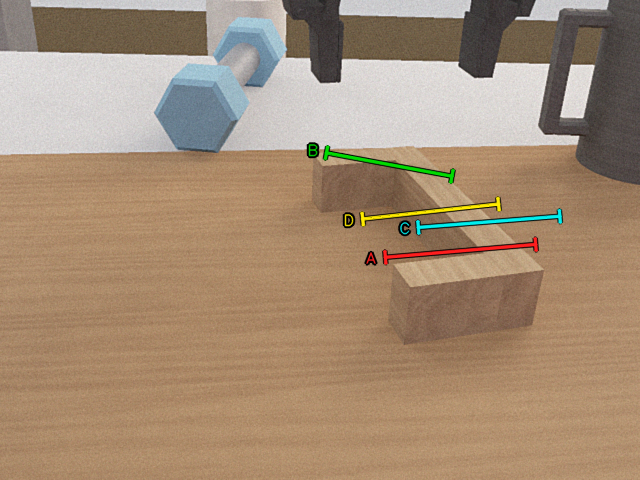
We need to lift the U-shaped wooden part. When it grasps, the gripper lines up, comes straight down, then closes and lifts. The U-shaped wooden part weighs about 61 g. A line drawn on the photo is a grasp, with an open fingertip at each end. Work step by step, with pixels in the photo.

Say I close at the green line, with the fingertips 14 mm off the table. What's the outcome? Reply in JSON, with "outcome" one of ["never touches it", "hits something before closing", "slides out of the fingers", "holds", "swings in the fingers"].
Open fingertips: [326, 152] and [451, 176]
Way in: clear.
The fingers overlap it by 13 mm from their tips.
They meet a corner or a slope.
That's too steep for friction to hold.
Answer: {"outcome": "slides out of the fingers"}
